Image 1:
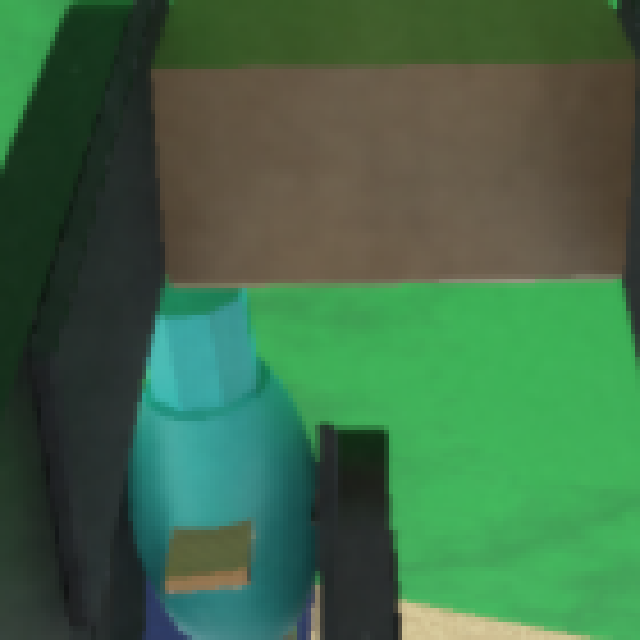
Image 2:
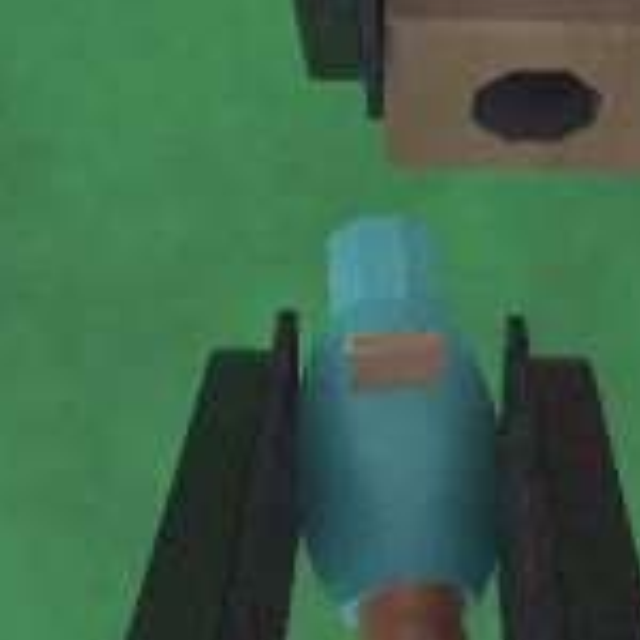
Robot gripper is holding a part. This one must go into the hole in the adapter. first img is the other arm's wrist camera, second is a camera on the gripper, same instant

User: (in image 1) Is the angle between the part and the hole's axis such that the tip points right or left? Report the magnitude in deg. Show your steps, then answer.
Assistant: Tip at [191, 293]
30 mm back along its center line: [245, 611]
If it were straight, that would be at [211, 602]
The difference has a component of 34.3 px right
At about 11.9 px/mm, that's 34.3 / 11.9 = 2.9 mm
Its back end leans asin(2.9 / 30) = 6° that way, so its tip points left
=> 6° left

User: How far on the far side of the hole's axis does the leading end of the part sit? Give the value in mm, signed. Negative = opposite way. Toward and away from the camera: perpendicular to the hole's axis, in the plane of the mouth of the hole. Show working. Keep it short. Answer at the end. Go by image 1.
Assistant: Image 1: tip at [191, 293], hole at [342, 224]
Image 2: tip at [378, 244], hole at [535, 108]
Let g be the gap along the axis, d the offset away from image 1's camera, and s the offset to the right in image 1
s ≈ -11.4 mm
In image 1 it looks 5.1 mm out along the axis: 0.89 g - 0.46 d - 0.03 s = 5.1
In image 2 it looks 10.0 mm out along the axis: 0.83 g + 0.55 d + 0.09 s = 10.0
Solving: g = 8.8 mm, d = 6.7 mm
=> 6.7

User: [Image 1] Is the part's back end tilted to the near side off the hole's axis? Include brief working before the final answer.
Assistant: Tip at [191, 293]
30 mm back along its center line: [245, 611]
If it were straight, that would be at [211, 602]
The difference has a component of 14.0 px to the near side
At about 7.96 px/mm, that's 14.0 / 7.96 = 1.8 mm
Its back end leans asin(1.8 / 30) = 3° that way, so its tip points to the far side
=> Yes
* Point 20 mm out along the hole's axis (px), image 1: [346, 455]
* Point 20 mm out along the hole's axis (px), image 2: [538, 346]
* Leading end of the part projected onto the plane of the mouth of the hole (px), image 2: [381, 146]
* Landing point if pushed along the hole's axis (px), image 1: [185, 190]

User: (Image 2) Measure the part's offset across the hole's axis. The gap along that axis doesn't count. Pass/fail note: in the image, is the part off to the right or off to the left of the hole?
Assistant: Off to the left

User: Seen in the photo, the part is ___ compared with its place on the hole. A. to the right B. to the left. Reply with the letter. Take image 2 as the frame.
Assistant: B

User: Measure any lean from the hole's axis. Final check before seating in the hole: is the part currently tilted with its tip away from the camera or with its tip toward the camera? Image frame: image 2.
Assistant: It is tilted with its tip 3° away from the camera.

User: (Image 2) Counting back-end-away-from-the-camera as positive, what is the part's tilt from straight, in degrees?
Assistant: -3 degrees
